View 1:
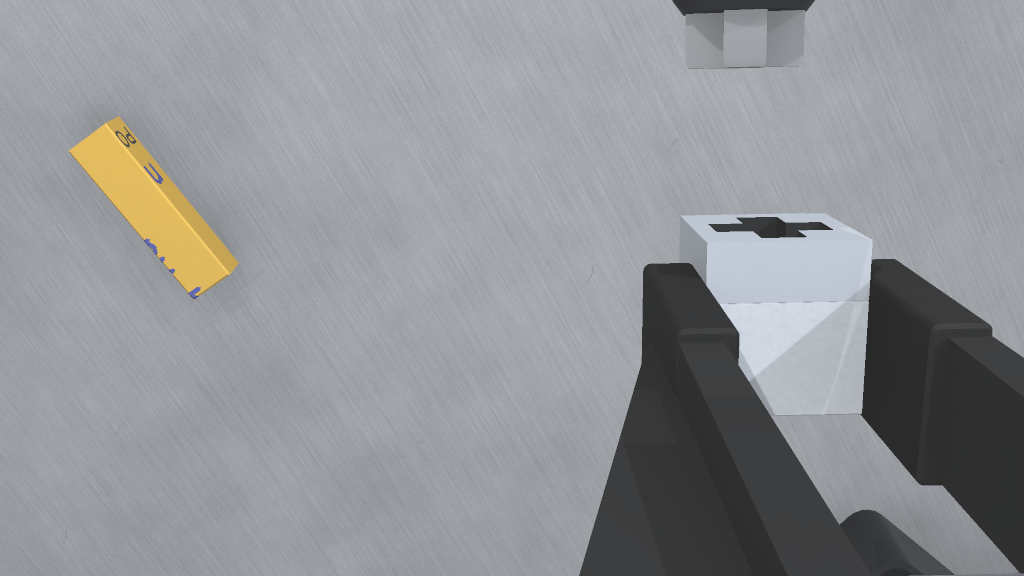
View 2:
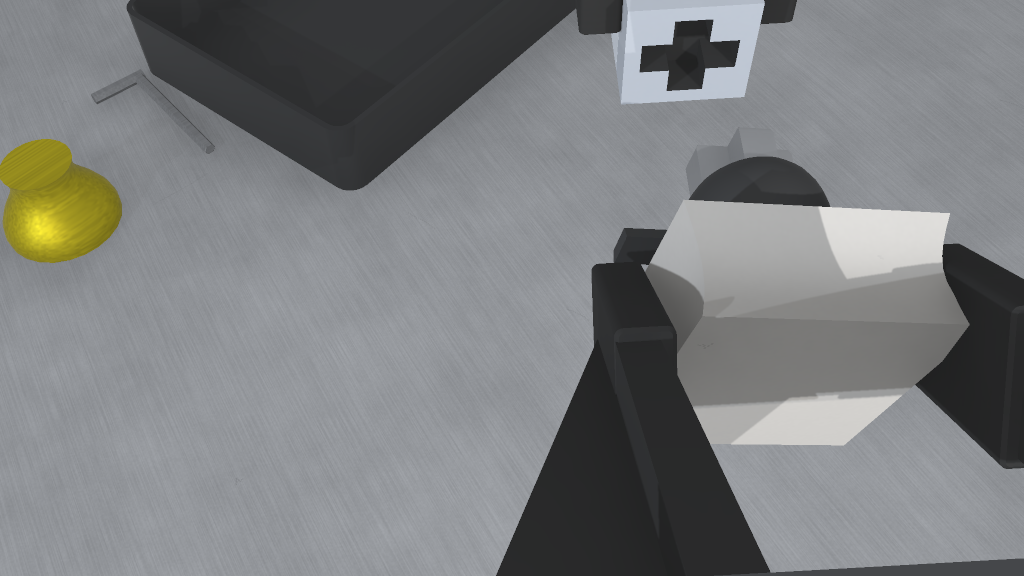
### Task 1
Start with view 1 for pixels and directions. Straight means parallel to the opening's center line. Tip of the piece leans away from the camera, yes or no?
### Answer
No

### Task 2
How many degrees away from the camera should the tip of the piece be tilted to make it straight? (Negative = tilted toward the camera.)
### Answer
3°

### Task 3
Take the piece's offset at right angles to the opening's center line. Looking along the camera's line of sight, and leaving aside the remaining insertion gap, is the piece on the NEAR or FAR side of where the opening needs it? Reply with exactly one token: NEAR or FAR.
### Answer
NEAR

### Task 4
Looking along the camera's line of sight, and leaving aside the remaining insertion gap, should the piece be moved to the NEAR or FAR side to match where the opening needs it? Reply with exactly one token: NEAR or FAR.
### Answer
FAR

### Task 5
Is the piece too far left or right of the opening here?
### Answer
left

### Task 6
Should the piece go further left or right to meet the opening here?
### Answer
right
